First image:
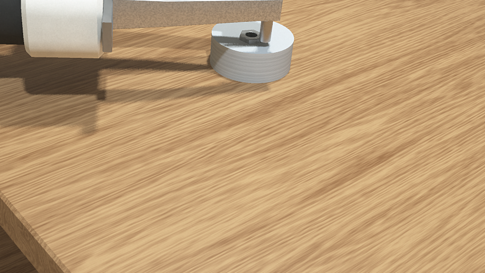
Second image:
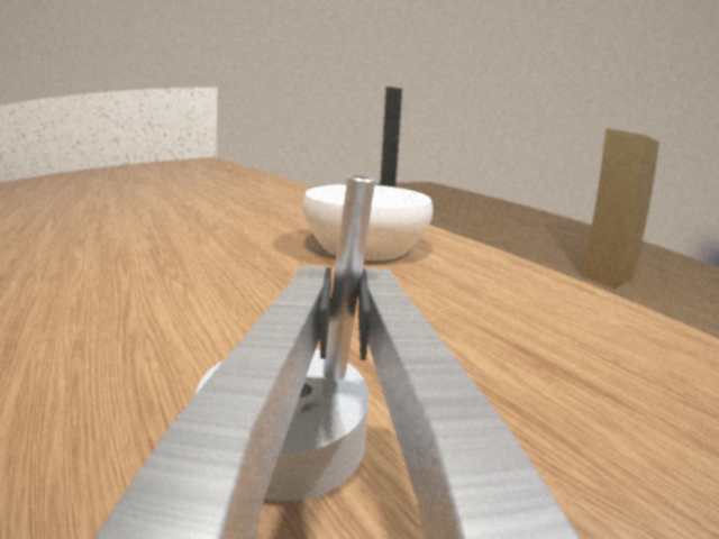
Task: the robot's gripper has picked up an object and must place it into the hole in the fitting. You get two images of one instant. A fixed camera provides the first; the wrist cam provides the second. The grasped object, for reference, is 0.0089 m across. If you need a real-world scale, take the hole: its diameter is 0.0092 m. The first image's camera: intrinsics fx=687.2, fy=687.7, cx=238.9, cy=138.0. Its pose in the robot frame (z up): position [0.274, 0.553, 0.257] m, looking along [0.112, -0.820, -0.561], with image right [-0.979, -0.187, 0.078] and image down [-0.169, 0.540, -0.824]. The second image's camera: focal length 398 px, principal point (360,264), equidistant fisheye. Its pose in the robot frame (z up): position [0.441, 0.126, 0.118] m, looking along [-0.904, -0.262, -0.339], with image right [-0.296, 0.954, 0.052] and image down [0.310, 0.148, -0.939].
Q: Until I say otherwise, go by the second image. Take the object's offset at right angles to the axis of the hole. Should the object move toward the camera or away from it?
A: toward
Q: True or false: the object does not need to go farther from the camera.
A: True
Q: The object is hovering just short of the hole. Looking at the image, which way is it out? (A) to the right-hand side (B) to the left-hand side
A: A
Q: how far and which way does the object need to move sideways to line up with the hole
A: 12.7 mm left
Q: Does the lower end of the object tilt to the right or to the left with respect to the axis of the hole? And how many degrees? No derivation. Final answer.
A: 5° left
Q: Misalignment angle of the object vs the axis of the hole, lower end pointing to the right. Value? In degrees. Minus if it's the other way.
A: -5
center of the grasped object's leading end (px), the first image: (264,39)
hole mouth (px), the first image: (251,34)
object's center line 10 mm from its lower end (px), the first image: (266,28)
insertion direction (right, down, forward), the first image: [-0.08, 0.82, 0.56]
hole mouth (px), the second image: (299,388)
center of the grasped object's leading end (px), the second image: (334,373)
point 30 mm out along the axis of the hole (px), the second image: (297,314)
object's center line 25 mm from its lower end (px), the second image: (342,314)
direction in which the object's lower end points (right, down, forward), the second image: [-0.14, 0.93, 0.33]
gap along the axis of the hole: 1.7 mm
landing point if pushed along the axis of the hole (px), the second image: (334,376)
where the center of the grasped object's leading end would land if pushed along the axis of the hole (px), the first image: (264,41)
